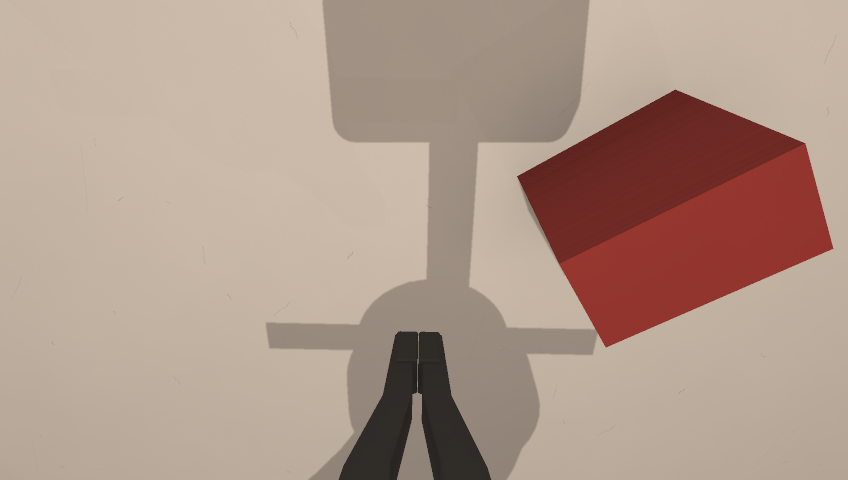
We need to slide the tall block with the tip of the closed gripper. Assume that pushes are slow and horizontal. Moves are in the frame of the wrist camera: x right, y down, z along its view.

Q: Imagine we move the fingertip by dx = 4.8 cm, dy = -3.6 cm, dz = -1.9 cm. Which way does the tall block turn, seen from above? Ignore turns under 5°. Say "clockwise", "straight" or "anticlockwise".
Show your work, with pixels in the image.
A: The push goes from (418, 347) to (580, 239).
In the image, it goes mostly right.
The center of mass is at (644, 205). Projected to the push's height, it's at (667, 228).
The push's line passes above the center of mass.
Pushing right, above the center of mass, turns it clockwise.
Answer: clockwise

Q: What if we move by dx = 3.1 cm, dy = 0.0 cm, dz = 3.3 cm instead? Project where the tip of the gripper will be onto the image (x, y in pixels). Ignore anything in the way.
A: (497, 329)

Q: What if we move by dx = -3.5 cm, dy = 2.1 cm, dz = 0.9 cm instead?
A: (319, 402)

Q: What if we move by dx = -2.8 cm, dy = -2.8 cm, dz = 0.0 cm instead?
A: (333, 262)

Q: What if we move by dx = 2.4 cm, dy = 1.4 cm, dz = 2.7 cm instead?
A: (481, 368)
